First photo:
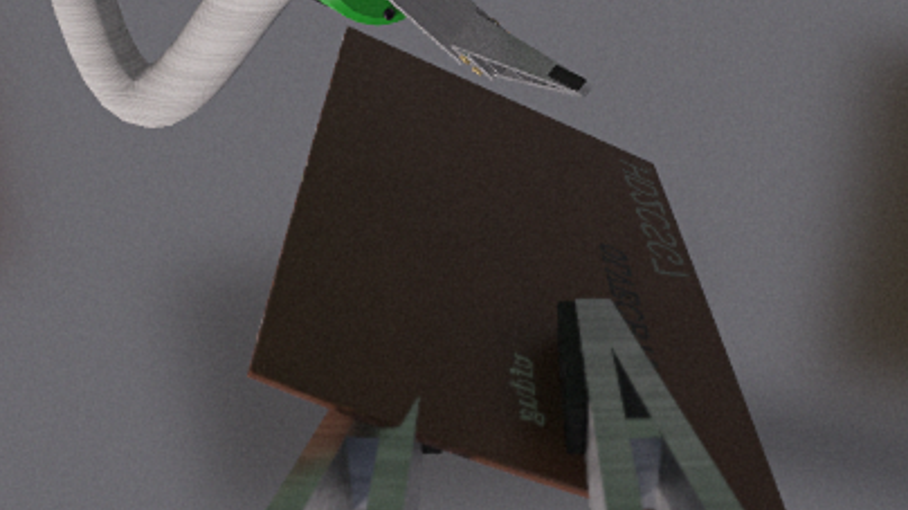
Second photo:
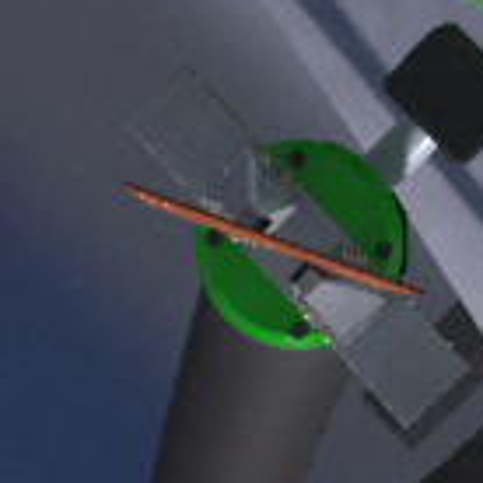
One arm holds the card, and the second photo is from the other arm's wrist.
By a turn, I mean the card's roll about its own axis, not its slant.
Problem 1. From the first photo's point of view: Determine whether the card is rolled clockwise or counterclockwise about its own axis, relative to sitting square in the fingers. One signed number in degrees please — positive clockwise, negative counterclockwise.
27
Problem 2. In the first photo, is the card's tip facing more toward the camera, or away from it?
away
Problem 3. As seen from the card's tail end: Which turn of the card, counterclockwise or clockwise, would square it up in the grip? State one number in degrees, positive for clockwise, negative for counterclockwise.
-27
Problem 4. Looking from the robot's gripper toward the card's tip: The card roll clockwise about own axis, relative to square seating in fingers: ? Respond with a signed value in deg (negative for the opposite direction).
27
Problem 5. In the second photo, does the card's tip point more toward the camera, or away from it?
toward
